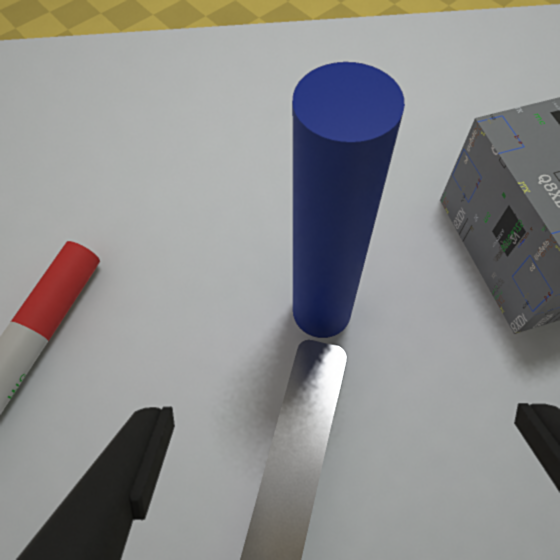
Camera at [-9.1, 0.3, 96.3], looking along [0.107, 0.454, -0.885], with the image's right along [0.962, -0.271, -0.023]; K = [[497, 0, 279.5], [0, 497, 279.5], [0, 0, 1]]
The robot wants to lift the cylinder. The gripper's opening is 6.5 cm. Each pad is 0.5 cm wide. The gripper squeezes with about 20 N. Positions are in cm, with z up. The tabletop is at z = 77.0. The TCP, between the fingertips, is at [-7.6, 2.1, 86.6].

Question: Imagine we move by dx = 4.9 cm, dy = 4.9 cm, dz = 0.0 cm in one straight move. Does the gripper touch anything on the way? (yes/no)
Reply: yes
